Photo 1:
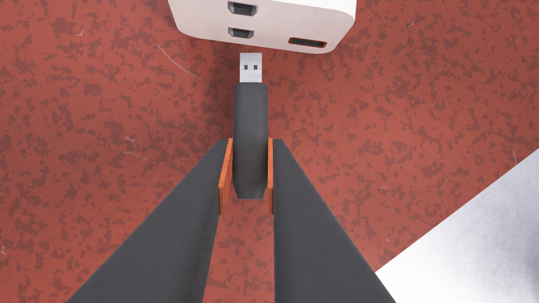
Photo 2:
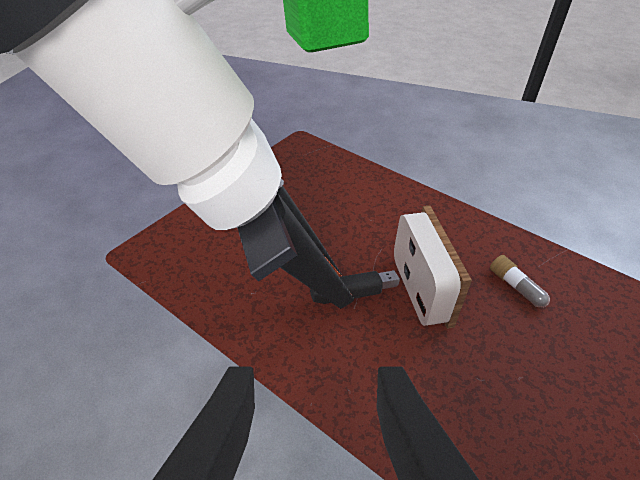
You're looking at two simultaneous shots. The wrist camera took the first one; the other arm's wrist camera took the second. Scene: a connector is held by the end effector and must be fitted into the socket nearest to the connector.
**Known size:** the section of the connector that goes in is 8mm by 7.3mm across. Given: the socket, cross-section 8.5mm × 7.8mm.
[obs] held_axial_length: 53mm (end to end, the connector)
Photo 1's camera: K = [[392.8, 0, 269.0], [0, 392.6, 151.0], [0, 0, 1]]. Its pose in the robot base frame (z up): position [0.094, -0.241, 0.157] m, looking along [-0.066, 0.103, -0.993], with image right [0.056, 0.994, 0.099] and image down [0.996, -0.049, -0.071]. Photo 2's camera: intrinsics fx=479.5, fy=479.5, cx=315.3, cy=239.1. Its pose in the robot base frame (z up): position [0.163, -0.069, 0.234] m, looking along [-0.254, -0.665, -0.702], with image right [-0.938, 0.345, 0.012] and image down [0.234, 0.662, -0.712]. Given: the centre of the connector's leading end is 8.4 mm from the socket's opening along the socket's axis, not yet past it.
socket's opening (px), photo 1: x=240, y=33
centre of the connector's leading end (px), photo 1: x=251, y=56
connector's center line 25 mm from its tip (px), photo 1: x=250, y=121
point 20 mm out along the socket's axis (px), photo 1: x=235, y=85
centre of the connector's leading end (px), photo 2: x=396, y=279
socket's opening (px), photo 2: x=406, y=271
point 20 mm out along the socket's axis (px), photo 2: x=375, y=276
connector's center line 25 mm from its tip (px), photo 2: x=358, y=285
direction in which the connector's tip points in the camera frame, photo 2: [0.95, -0.14, 0.26]
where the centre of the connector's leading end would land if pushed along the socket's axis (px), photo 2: x=409, y=277
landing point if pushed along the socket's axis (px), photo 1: x=253, y=34
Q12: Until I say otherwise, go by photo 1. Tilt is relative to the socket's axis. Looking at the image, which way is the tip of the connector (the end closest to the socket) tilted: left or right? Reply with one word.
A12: left
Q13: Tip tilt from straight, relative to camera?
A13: 4° away from the camera.
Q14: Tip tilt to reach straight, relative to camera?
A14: 4° toward the camera.
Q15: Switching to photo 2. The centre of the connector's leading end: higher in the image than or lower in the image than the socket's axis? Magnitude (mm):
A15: 3.6 mm lower
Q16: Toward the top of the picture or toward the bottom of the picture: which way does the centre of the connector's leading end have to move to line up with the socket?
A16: up
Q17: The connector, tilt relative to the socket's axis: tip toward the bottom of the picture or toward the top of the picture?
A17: up
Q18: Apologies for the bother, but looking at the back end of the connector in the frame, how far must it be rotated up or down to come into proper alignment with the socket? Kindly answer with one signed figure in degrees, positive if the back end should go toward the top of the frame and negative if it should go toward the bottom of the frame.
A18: +2°
